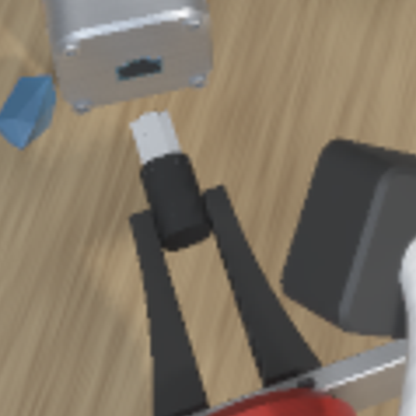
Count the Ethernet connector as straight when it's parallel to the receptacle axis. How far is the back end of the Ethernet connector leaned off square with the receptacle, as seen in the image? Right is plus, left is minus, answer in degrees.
6°
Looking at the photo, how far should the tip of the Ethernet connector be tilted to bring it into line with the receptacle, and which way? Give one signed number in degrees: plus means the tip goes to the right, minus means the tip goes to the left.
6°
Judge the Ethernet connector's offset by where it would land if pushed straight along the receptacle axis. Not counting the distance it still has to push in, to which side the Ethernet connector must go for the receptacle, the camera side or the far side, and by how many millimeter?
To the camera side, 11.7 mm.
